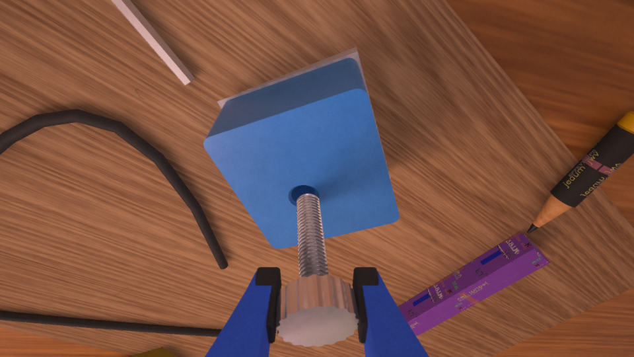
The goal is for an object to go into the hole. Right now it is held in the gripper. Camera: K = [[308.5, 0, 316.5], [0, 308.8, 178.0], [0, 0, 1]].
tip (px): (307, 201)
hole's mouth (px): (303, 196)
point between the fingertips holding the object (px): (317, 276)
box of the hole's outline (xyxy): [290, 186, 316, 206]
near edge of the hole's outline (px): (304, 186)
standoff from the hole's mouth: 2.2 mm
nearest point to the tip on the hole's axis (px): (303, 200)
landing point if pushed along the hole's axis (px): (308, 198)
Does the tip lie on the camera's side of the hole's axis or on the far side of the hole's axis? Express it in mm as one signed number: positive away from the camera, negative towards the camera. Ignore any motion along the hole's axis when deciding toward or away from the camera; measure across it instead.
0.8
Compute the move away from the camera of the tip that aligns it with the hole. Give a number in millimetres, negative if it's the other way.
-0.8
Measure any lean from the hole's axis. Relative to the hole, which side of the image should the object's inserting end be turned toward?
Right
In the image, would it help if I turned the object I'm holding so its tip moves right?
Yes
